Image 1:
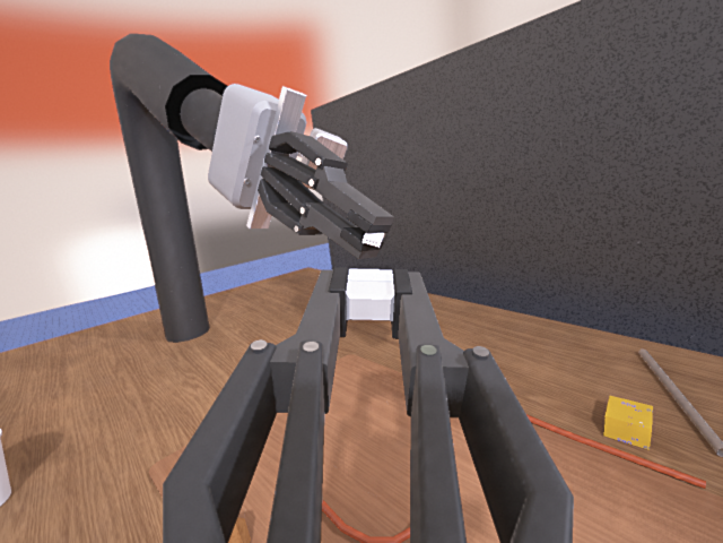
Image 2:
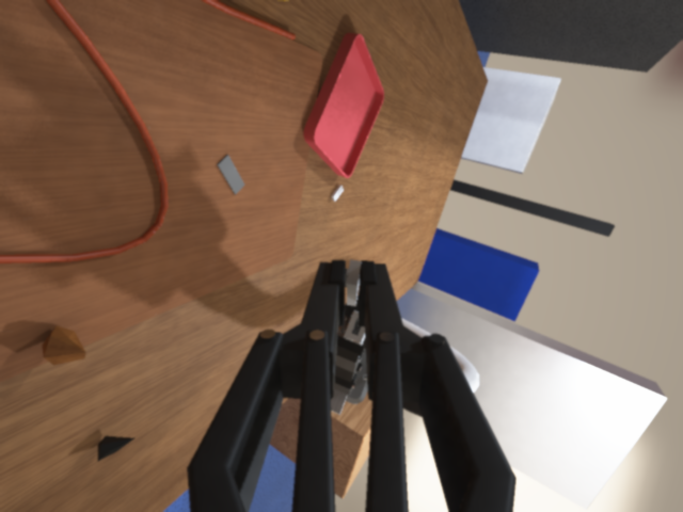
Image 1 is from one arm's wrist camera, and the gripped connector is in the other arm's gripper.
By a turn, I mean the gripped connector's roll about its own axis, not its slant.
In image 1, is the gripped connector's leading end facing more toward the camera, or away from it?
Toward

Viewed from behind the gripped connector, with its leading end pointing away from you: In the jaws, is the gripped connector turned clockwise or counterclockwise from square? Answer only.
Clockwise

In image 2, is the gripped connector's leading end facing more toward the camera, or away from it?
Away

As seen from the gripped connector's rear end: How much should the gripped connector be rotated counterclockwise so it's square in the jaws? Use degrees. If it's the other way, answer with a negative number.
7

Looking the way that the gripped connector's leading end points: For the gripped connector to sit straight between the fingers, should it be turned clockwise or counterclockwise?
Counterclockwise

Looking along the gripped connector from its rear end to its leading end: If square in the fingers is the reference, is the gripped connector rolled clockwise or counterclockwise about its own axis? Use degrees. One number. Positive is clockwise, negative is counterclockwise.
7
